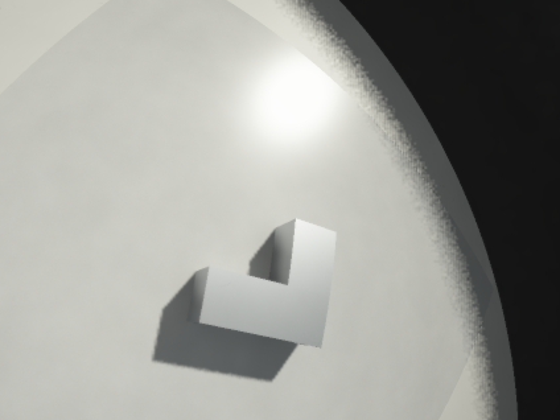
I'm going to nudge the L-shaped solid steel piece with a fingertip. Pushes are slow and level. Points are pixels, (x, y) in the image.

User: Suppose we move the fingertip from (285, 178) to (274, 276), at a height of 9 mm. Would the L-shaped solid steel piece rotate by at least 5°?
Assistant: No.

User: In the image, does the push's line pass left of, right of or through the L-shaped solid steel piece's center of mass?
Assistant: Through it

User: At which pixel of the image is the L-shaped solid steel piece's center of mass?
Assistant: (274, 292)

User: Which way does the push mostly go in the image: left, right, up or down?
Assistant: down
